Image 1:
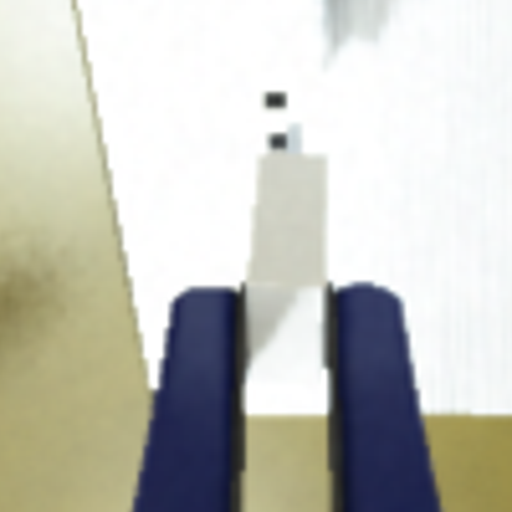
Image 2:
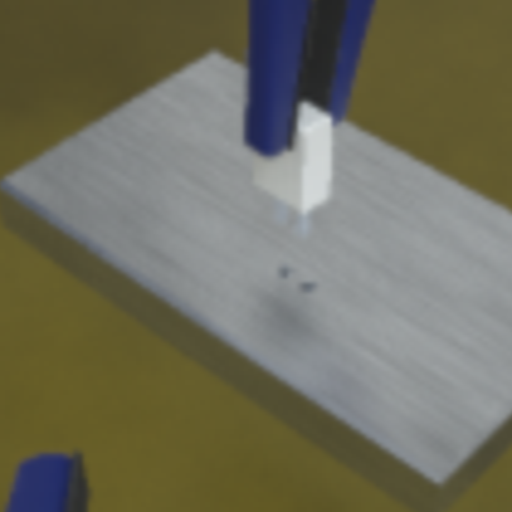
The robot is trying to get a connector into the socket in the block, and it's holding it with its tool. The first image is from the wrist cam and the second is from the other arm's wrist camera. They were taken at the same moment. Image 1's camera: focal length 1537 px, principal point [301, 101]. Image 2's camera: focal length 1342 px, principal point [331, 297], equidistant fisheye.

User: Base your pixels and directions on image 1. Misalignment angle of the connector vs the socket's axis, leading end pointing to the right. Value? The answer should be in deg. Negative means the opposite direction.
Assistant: -1
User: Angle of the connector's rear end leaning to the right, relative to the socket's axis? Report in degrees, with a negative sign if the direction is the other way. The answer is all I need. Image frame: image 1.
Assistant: 1
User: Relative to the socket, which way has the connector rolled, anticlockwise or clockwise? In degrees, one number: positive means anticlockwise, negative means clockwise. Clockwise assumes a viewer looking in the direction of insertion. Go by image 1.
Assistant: -4
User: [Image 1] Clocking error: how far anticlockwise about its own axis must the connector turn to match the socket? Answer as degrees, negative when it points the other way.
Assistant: 4
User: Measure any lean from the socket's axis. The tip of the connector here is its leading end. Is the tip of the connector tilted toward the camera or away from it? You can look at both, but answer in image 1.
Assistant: away
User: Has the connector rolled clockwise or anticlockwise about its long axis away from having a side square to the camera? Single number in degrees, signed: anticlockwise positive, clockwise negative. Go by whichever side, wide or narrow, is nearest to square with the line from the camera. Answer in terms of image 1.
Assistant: 2
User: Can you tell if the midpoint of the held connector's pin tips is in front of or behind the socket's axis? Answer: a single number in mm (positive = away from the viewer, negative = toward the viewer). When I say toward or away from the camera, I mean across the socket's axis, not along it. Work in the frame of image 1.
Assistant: -3.7
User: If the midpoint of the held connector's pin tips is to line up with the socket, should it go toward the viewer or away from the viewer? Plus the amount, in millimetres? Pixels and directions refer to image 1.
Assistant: 3.7 mm away
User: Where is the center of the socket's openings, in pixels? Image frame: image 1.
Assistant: [277, 122]
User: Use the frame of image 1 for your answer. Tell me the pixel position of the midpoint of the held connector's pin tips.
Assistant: [296, 149]
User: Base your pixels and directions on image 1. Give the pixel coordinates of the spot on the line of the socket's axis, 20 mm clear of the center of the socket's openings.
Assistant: [260, 275]
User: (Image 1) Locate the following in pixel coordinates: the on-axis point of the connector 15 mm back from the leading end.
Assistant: [289, 264]
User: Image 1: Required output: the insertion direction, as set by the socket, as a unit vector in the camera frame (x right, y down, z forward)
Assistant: [0.06, -0.64, 0.77]
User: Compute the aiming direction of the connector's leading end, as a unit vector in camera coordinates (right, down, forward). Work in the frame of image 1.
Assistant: [0.04, -0.60, 0.80]
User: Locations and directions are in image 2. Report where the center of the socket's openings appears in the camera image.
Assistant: [296, 278]
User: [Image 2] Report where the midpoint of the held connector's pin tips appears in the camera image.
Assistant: [291, 226]
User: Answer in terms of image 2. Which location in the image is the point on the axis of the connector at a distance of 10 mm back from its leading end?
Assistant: [292, 178]
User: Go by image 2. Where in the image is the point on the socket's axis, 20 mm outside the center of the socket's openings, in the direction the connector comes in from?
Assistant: [299, 186]
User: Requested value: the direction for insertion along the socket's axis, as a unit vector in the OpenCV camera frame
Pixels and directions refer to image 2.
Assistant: [-0.04, 0.71, 0.70]
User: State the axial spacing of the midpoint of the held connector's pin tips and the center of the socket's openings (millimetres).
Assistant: 7.8
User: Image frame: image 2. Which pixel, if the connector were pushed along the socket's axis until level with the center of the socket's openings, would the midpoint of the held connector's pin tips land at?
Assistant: [290, 261]
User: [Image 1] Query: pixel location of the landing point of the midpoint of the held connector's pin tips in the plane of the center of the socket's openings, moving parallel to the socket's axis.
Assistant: [301, 93]
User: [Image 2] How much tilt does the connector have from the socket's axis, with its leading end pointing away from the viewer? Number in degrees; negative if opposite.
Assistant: -3
